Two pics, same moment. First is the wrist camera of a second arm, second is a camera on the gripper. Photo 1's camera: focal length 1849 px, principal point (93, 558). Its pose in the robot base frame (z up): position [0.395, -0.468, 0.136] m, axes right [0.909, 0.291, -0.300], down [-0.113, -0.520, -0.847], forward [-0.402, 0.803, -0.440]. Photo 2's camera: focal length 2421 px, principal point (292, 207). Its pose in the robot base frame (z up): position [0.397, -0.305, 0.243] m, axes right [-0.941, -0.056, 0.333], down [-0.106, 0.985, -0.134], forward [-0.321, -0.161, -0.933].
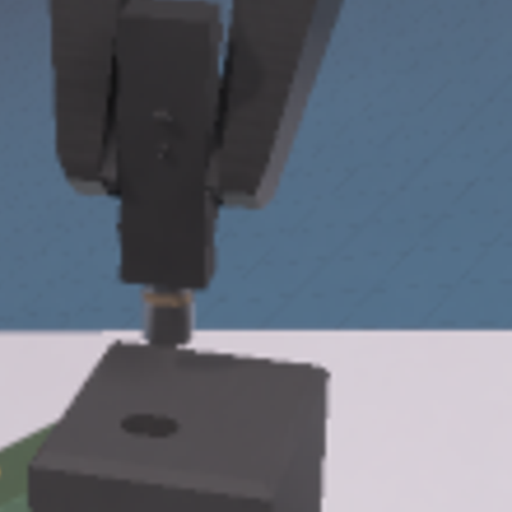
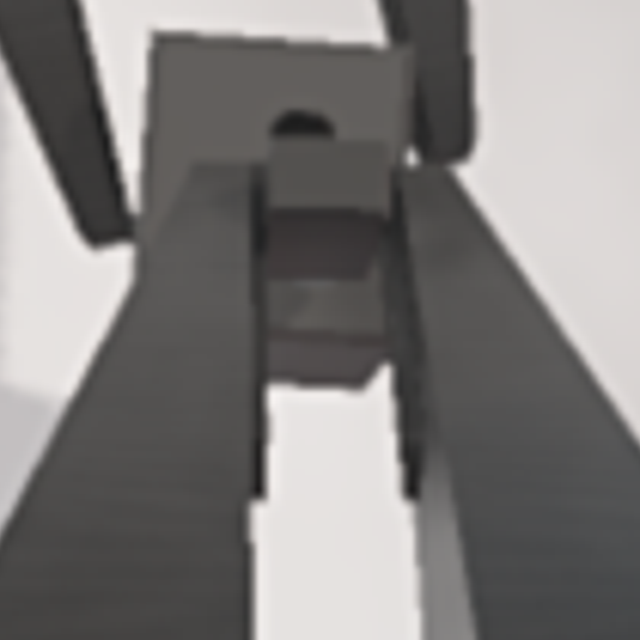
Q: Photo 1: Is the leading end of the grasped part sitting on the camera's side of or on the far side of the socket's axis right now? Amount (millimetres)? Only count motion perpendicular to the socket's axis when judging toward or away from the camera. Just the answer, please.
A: 10.0 mm to the far side
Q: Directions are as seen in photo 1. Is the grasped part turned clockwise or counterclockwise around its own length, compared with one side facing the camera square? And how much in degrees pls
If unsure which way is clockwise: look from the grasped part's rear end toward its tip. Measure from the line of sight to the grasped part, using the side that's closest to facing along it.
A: Unclear from this view: probably between 26 deg clockwise and 16 deg counterclockwise. A closer look or another angle would help.
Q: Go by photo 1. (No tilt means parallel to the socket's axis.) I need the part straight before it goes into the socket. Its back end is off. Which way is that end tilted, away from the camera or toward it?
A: Toward the camera.
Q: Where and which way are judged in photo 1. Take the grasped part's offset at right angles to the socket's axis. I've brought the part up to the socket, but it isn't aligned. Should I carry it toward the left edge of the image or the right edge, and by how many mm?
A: The left edge, 1.4 mm
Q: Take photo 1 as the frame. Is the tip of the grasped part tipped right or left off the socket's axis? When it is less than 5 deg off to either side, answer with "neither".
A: neither
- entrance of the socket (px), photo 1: (150, 425)
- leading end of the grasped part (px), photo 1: (167, 338)
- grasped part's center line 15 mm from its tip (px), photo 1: (168, 174)
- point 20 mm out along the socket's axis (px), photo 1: (150, 193)
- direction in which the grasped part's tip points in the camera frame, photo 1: [0.02, 0.81, 0.59]
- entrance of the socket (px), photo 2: (302, 134)
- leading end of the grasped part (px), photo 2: (313, 264)
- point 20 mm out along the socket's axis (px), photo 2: (315, 76)
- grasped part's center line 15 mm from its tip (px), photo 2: (321, 220)
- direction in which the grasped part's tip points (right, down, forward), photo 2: [-0.03, 0.22, 0.98]
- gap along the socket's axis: 3.0 mm
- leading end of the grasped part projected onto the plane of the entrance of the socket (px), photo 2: (311, 269)
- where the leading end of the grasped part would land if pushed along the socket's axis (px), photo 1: (167, 369)
